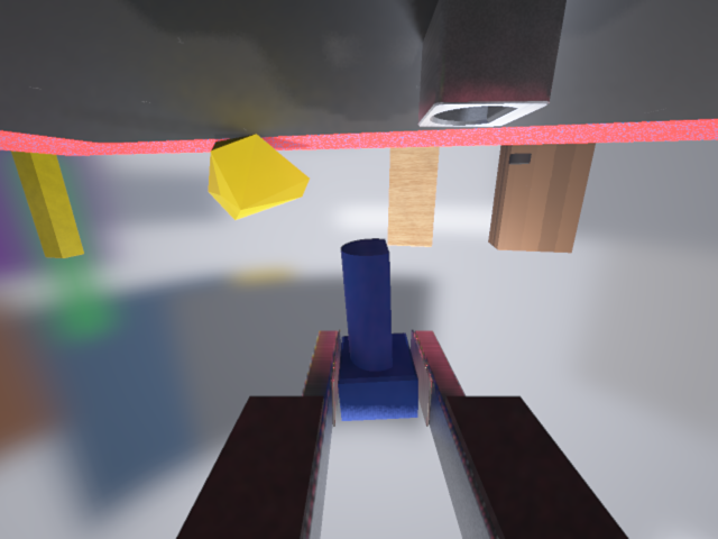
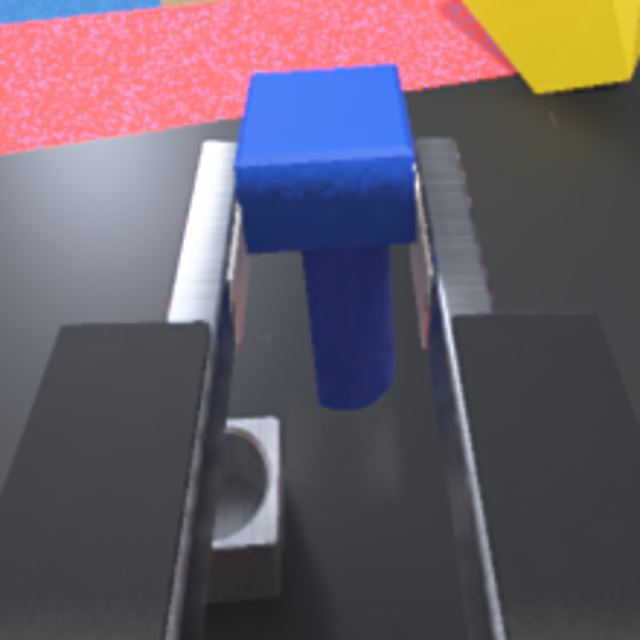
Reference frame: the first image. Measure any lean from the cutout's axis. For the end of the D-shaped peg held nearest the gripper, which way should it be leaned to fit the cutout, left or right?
left

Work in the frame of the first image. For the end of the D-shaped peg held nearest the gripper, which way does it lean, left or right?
right

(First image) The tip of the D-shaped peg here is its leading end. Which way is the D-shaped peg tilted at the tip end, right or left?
Left

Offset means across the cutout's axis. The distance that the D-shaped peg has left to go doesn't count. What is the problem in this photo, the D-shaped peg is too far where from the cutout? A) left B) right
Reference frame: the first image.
A

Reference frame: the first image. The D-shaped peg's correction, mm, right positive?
25.9 mm

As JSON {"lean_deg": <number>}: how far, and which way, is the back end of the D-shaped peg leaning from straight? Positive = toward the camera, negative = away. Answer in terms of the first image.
{"lean_deg": -5.4}

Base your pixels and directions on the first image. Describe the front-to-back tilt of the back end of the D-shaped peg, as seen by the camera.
Leaning away from the camera

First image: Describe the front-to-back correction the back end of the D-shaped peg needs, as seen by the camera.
Leaning toward the camera
